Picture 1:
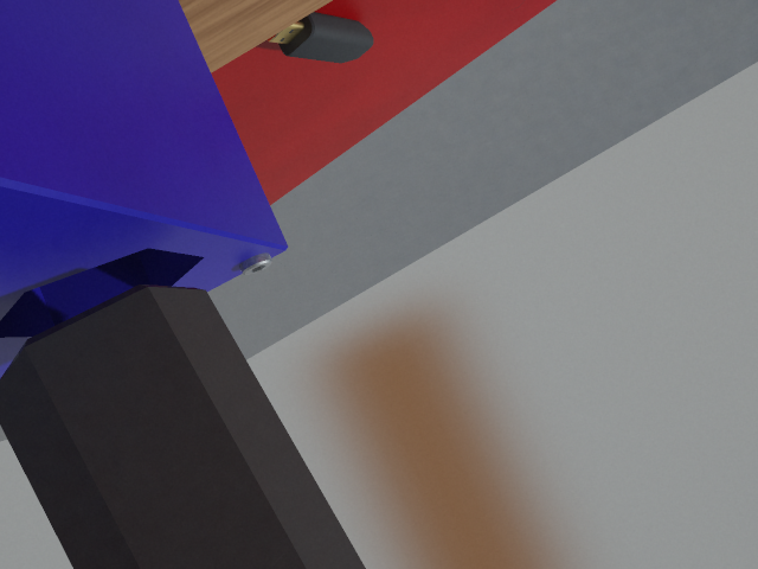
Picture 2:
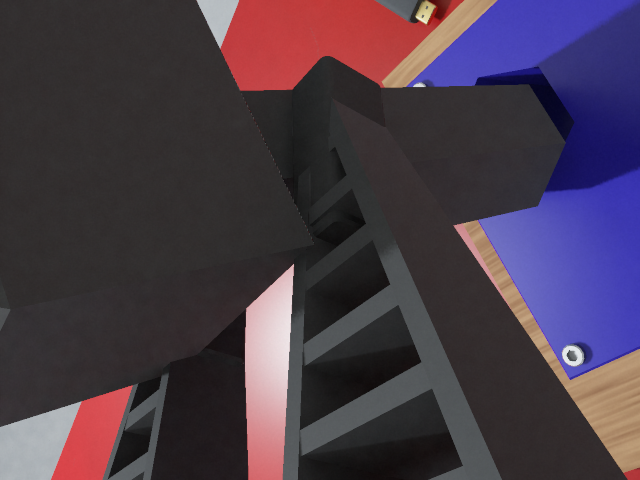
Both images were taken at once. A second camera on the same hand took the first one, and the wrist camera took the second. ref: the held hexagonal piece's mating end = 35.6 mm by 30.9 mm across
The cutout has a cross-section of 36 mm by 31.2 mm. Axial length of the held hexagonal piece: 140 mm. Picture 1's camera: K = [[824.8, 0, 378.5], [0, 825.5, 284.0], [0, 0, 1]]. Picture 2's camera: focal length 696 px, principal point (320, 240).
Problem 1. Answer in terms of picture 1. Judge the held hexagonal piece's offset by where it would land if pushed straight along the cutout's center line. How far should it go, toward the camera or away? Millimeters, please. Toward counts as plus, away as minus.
-5 mm

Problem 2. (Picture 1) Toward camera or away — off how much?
5 mm toward the camera.

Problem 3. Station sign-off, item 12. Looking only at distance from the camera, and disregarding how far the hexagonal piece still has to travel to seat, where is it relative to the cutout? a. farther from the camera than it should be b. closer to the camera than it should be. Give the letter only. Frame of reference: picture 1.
b

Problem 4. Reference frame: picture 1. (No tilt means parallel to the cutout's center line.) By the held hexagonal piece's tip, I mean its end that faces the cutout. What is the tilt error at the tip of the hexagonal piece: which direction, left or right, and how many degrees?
Left, 6°

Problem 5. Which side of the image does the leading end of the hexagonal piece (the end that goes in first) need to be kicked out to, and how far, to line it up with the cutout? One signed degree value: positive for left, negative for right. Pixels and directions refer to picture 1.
-6°

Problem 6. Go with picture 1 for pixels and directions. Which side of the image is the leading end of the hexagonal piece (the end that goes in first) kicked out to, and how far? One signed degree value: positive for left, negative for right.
6°

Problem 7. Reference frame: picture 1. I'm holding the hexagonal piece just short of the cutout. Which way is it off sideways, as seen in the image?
Left.

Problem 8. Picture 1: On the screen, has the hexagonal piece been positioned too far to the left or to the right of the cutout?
It has been positioned too far to the left.

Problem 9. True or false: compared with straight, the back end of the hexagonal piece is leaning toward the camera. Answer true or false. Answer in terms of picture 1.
true
